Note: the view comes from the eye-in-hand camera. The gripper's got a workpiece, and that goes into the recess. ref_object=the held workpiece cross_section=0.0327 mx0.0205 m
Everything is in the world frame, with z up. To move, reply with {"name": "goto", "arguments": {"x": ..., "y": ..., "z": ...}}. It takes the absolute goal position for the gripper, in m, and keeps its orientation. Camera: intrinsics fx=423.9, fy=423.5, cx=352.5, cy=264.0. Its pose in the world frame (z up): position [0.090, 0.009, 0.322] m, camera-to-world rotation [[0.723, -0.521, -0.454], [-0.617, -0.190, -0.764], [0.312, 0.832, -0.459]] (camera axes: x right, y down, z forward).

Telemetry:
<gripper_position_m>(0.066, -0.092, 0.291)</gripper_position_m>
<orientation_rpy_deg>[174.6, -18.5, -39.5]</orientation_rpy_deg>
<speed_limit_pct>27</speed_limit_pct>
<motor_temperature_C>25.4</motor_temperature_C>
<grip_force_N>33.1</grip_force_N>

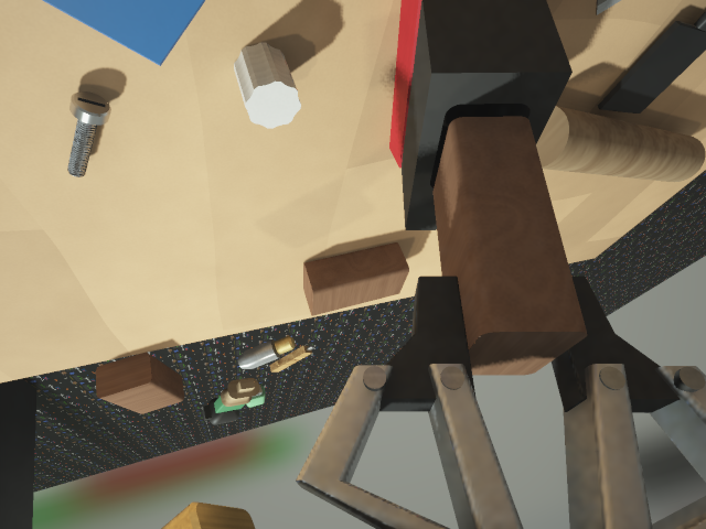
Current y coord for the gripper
-0.092 m
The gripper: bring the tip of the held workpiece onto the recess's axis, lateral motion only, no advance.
{"name": "goto", "arguments": {"x": 0.066, "y": -0.091, "z": 0.291}}
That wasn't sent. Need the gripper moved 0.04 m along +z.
{"name": "goto", "arguments": {"x": 0.066, "y": -0.092, "z": 0.331}}
